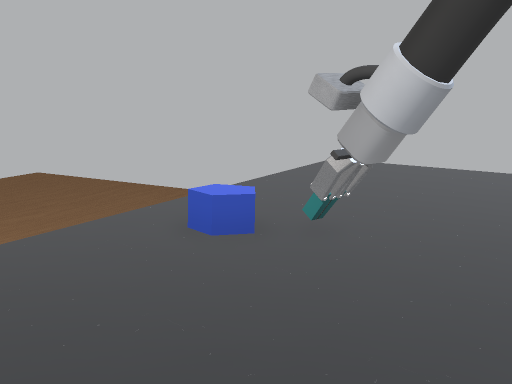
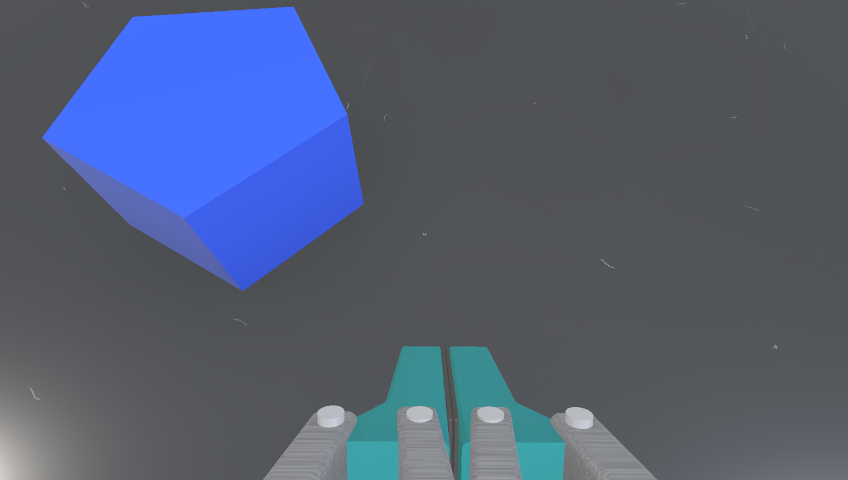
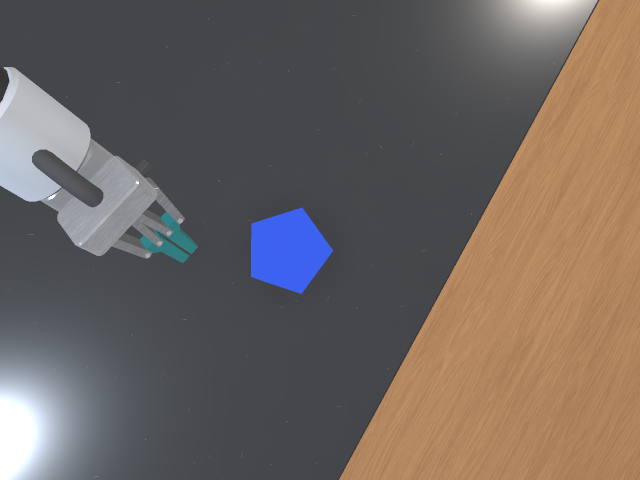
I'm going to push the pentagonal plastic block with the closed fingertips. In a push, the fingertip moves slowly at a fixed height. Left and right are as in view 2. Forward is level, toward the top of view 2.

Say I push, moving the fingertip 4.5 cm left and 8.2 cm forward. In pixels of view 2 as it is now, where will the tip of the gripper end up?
(302, 128)

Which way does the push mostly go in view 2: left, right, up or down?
up

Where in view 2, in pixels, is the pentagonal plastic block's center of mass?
(229, 142)

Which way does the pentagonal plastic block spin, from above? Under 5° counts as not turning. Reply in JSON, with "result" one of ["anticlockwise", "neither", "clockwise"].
{"result": "anticlockwise"}

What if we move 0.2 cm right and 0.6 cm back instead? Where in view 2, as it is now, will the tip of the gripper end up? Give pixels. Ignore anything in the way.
(451, 405)
